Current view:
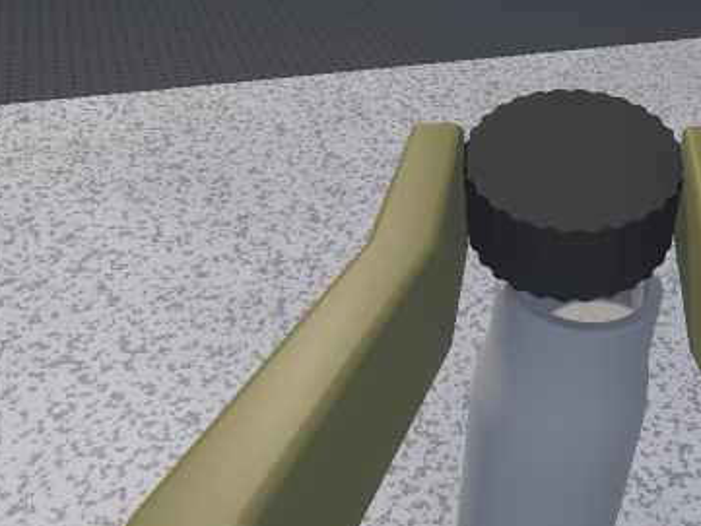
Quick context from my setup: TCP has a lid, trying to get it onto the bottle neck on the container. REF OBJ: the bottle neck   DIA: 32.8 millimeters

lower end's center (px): [569, 222]
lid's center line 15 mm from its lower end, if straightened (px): [581, 152]
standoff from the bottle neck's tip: 14 mm
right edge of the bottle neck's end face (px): [660, 289]
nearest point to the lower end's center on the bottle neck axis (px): [591, 217]
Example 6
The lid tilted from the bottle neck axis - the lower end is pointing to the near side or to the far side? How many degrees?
far side, 11 deg
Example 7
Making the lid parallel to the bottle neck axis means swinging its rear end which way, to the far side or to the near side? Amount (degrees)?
far side, 11 deg
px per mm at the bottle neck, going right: 5.1
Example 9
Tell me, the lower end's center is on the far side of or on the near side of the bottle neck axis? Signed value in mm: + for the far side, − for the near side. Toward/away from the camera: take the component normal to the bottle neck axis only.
-3
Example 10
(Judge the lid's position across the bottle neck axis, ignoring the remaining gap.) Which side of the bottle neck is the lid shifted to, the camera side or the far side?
The camera side, 3 mm.
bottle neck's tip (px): [580, 275]
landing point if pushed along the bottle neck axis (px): [560, 280]
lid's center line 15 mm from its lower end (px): [573, 160]
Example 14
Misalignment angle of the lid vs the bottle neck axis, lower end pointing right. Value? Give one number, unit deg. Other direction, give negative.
4
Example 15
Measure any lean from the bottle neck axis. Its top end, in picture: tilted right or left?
left
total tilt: 11 deg
